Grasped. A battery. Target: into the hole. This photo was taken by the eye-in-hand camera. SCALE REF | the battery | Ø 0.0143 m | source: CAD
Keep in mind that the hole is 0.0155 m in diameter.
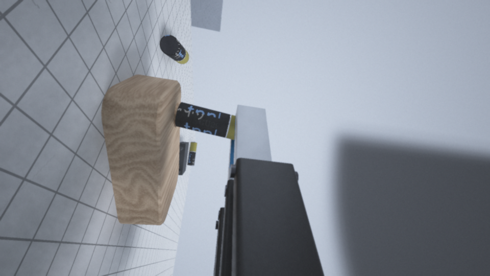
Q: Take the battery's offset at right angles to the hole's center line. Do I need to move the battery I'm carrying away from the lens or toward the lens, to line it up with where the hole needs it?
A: I need to move it away from the lens.
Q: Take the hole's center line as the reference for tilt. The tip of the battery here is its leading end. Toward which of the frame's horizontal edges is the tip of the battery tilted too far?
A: Toward the top edge
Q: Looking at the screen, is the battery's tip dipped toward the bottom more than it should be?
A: No
